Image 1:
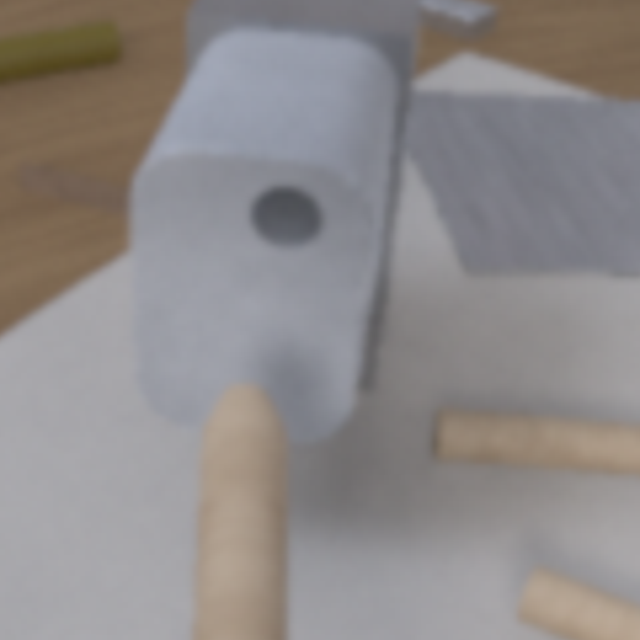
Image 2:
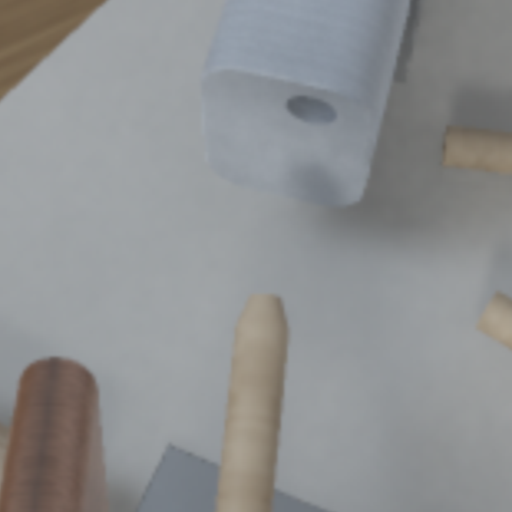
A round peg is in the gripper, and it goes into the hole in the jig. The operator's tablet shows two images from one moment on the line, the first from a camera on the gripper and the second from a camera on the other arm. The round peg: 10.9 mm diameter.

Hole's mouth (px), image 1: [286, 217]
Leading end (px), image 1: [245, 401]
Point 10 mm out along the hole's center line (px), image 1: [276, 248]
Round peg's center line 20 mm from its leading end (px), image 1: [243, 514]
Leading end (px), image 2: [265, 297]
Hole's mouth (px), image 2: [311, 110]
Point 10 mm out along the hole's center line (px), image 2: [300, 151]
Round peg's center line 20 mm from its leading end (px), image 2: [255, 394]
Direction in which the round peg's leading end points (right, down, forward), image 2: [0.10, -0.92, 0.37]
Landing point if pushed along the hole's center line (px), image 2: [313, 123]
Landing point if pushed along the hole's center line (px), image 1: [289, 247]
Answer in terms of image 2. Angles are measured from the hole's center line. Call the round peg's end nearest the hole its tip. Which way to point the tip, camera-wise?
Away from the camera.
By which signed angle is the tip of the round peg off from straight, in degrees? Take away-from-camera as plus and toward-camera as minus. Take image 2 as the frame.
-5.9°
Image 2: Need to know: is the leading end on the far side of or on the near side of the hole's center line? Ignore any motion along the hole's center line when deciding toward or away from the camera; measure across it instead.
Far side
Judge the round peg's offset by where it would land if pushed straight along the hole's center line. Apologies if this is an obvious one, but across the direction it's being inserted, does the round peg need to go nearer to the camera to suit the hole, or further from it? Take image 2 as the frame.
nearer
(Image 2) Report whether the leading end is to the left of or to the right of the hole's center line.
Right
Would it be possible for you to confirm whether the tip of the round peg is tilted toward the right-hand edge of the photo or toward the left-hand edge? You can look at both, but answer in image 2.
It is tilted toward the left-hand edge.
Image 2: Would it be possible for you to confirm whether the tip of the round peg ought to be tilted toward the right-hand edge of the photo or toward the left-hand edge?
It ought to be tilted toward the right-hand edge.
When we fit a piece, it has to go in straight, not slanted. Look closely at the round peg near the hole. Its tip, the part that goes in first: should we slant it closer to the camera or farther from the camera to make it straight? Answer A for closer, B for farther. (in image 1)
B
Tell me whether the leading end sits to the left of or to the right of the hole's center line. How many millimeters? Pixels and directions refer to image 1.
1.7 mm right
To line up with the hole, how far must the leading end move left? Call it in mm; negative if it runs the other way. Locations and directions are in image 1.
1.7
